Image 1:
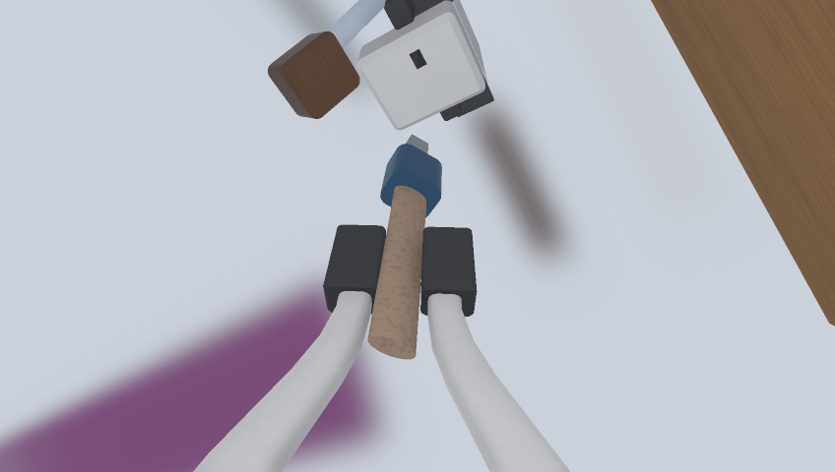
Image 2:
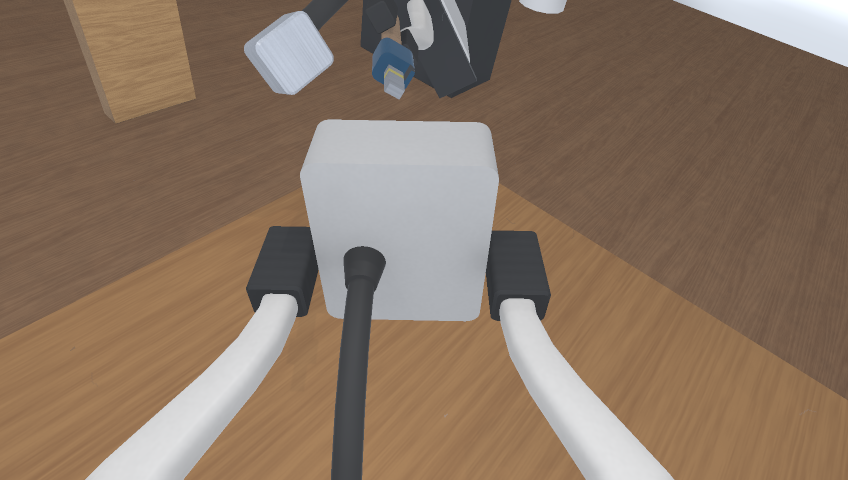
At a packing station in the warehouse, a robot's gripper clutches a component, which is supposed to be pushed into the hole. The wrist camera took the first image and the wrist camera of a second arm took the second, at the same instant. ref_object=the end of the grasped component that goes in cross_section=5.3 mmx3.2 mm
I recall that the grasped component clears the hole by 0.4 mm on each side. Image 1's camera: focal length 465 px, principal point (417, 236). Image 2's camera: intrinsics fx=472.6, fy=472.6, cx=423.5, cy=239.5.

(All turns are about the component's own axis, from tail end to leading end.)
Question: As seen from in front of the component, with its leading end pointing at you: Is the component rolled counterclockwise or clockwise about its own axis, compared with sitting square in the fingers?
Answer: Counterclockwise
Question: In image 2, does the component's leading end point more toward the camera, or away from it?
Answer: Toward
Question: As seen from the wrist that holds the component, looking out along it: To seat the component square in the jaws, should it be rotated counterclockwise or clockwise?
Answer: Counterclockwise
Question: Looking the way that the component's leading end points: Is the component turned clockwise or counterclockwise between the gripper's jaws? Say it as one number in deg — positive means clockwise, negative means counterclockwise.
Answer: 30
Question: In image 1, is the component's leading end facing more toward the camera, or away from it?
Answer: Away
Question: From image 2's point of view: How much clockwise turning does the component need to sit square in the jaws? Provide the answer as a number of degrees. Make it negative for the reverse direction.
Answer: 30
